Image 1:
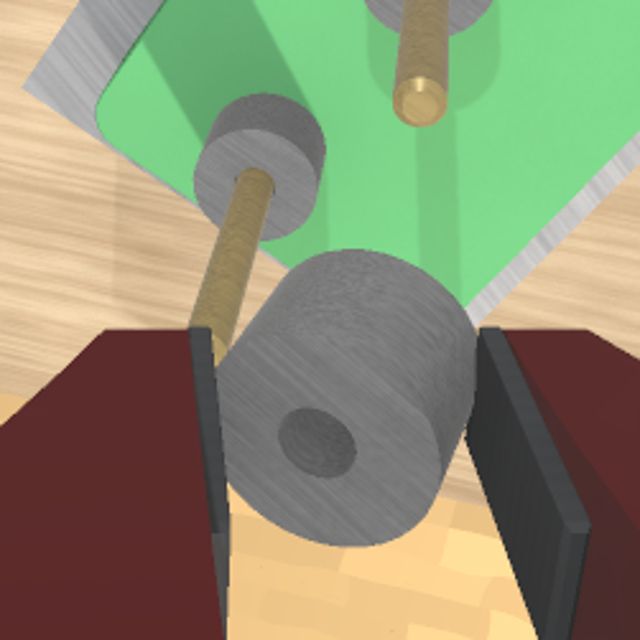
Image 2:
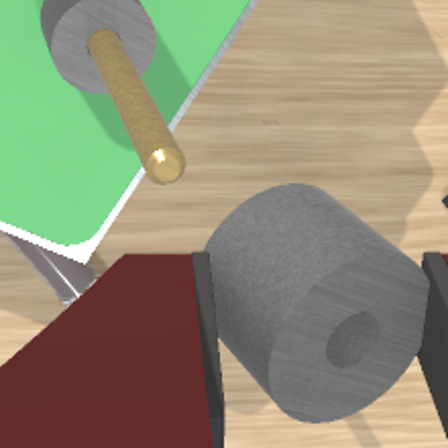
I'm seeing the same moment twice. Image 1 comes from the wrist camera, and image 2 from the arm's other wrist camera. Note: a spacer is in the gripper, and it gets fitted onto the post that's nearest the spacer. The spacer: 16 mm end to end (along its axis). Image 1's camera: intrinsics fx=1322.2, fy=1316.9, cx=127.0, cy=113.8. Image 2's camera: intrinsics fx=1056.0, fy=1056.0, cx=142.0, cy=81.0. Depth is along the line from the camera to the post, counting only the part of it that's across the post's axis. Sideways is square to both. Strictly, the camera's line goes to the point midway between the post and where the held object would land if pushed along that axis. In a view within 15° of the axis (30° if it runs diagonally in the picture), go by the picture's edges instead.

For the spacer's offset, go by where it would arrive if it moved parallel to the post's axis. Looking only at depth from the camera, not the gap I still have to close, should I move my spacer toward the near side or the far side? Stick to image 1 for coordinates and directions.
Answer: Toward the near side.
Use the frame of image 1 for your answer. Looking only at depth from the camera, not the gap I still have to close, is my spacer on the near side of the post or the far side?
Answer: It's on the far side.
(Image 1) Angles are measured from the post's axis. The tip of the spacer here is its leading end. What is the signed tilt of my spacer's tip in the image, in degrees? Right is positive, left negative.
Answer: 13°
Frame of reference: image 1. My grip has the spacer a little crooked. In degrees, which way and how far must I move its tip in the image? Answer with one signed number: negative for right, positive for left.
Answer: 13°
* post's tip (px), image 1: [419, 106]
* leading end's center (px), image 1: [371, 347]
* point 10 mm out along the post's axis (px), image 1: [417, 142]
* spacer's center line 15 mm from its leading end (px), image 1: [320, 437]
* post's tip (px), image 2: [167, 170]
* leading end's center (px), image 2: [271, 261]
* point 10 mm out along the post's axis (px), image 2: [184, 203]
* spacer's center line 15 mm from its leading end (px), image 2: [347, 335]
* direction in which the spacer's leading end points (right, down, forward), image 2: [-0.44, -0.38, 0.82]
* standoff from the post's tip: 38.6 mm
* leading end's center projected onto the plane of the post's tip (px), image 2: [186, 118]
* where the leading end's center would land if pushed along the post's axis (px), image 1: [389, 169]
